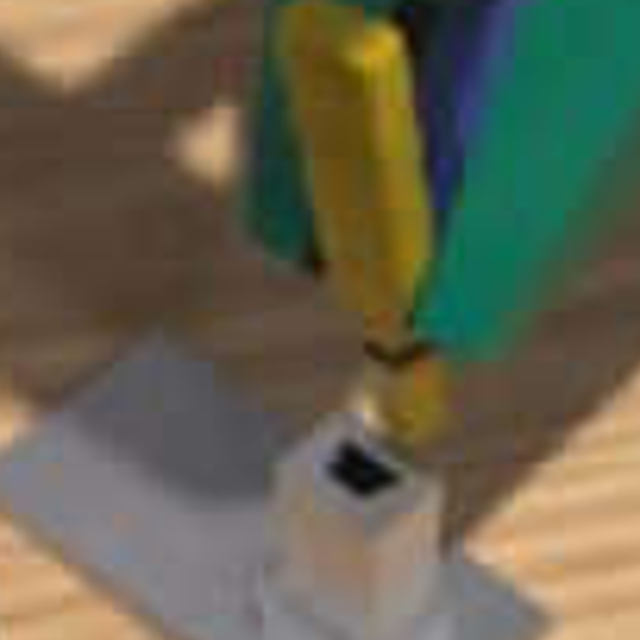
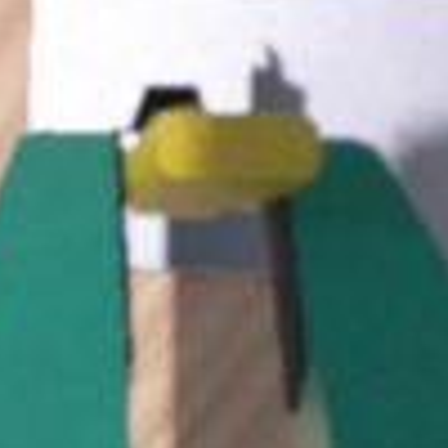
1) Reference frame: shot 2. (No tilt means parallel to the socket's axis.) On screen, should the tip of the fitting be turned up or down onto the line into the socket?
up

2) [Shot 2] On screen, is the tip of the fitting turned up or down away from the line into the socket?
down

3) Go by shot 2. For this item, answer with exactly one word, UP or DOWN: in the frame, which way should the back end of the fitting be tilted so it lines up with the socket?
DOWN

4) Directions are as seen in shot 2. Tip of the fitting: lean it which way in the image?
Right

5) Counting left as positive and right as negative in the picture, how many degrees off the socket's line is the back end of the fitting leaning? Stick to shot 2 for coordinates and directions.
-5°

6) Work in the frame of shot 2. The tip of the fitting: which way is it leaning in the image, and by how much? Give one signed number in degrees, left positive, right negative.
5°

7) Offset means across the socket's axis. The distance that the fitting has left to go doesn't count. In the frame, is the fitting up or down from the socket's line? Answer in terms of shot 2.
It's down from the line in the frame.

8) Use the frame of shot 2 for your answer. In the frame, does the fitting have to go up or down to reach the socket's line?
It has to go up in the frame.

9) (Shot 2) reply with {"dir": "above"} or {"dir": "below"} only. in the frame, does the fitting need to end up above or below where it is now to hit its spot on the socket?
{"dir": "above"}
